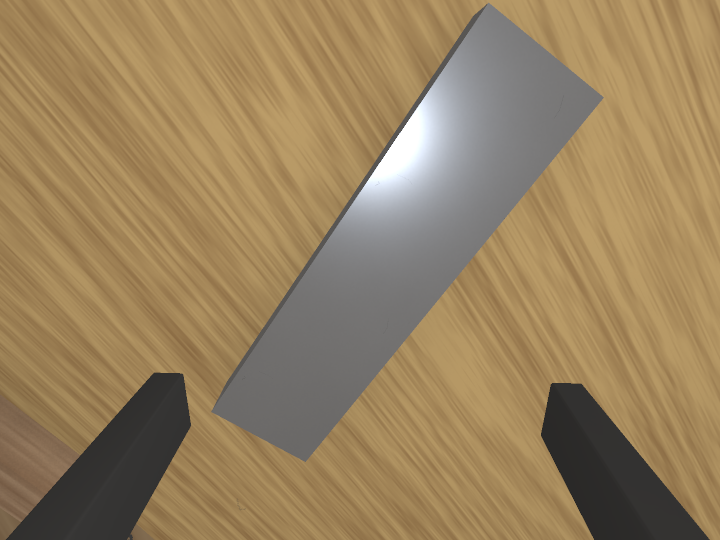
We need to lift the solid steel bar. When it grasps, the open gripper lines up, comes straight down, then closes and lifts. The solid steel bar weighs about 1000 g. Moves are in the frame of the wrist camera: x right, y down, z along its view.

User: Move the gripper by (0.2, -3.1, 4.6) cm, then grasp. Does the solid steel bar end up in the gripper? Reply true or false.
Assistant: false
